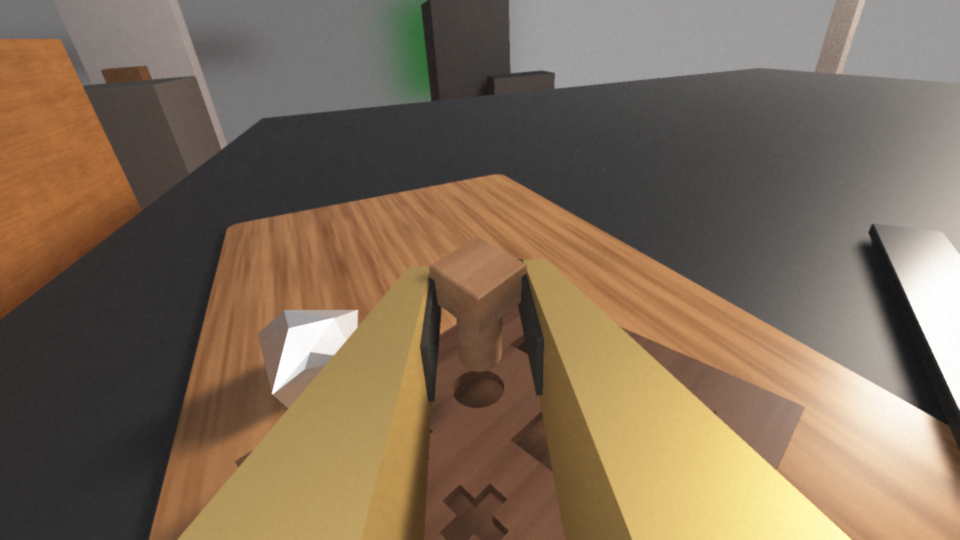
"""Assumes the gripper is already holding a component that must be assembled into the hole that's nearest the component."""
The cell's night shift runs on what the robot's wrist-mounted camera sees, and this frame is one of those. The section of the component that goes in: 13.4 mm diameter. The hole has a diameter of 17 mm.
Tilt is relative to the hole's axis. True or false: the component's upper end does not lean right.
false

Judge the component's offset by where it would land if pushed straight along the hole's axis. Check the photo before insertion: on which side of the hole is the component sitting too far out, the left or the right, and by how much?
The right, 1 mm

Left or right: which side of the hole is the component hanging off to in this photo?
right

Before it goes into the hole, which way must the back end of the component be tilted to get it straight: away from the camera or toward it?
The back end must be tilted 11° away from the camera.

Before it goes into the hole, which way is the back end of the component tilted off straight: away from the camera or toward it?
The back end is tilted 11° toward the camera.

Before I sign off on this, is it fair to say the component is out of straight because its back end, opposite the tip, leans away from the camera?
No

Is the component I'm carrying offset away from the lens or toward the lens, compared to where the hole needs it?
It's offset away from the lens.

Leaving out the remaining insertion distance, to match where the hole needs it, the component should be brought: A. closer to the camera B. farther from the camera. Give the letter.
A
